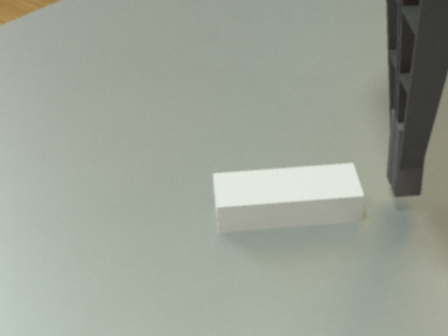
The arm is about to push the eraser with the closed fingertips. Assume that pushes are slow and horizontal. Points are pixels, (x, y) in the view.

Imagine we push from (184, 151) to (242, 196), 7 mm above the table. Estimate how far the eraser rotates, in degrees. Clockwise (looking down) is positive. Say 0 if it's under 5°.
-28
